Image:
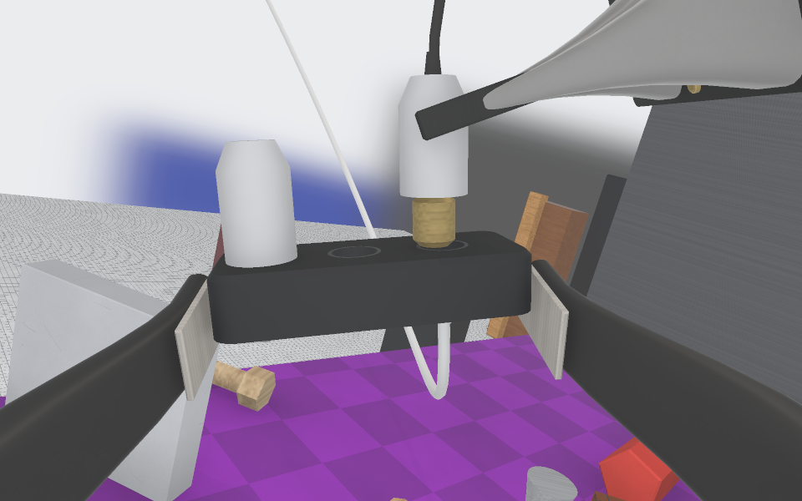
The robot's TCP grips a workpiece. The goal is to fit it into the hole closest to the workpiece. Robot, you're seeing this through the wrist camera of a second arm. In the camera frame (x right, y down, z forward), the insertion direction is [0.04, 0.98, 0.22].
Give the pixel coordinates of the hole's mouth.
(442, 245)

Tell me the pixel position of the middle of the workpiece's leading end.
(434, 244)

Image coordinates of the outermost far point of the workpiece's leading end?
(434, 241)

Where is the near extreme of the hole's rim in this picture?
(442, 250)

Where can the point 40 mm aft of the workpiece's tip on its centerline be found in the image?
(433, 93)

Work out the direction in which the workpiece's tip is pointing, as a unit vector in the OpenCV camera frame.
[0.02, 0.98, 0.22]

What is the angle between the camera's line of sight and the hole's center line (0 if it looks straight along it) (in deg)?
78°

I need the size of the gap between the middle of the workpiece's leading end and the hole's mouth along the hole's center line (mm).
0.2 mm

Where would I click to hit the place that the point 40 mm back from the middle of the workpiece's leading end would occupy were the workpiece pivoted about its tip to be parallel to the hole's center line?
(430, 93)

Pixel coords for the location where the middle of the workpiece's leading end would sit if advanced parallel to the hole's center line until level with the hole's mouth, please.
(434, 245)

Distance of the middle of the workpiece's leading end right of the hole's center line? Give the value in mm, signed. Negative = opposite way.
-2.2

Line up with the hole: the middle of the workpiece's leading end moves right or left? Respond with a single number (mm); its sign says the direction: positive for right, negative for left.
2.2

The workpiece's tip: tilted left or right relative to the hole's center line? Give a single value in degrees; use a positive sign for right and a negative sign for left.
-1

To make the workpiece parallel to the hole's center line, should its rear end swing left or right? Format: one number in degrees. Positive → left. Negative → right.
1

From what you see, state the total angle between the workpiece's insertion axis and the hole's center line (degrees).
1°
